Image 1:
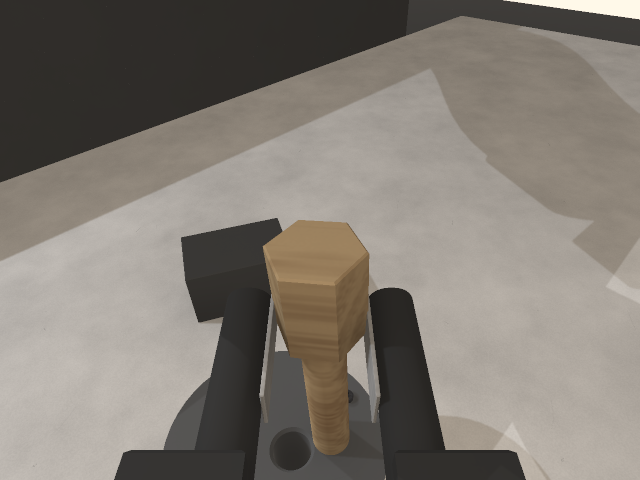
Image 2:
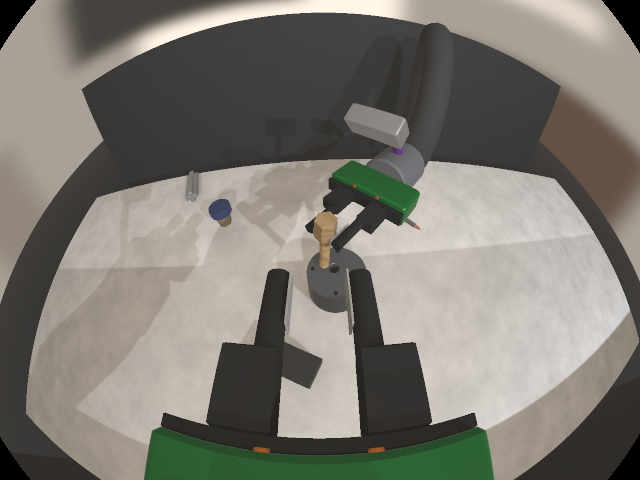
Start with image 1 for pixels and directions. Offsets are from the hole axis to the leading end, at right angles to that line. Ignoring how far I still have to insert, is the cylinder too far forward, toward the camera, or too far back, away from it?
It's too far back.

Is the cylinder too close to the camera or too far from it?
Too far

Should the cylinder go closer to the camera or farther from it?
Closer

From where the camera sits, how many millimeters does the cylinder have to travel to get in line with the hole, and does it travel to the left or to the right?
14.1 mm, to the left

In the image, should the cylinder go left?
Yes

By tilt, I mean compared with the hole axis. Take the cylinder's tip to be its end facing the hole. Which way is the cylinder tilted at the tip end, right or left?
Right
